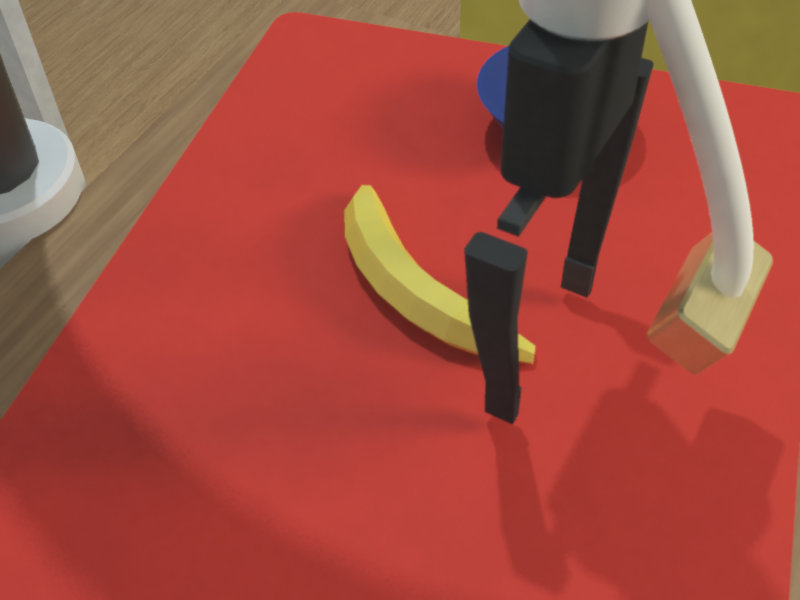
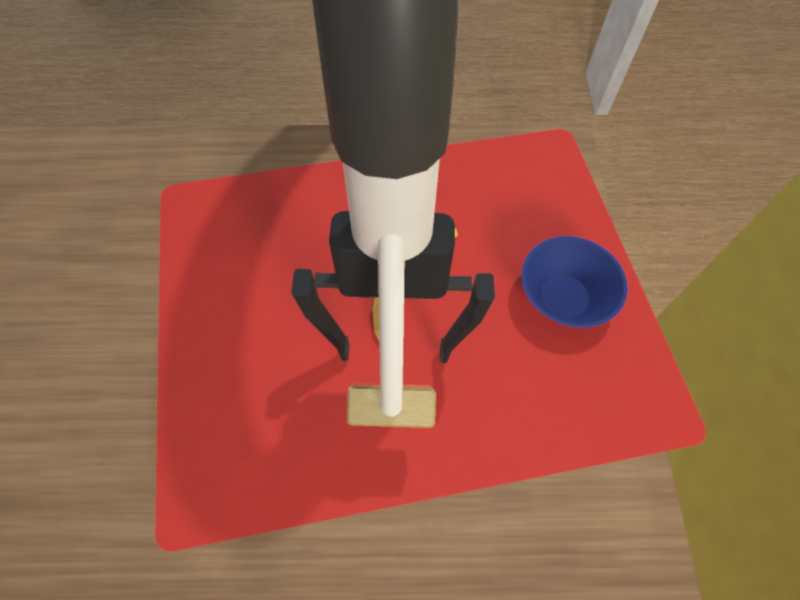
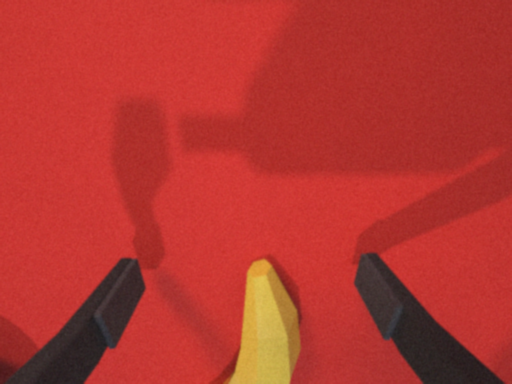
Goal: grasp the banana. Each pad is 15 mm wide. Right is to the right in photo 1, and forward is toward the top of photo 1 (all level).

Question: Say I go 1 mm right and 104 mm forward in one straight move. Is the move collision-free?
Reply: No.
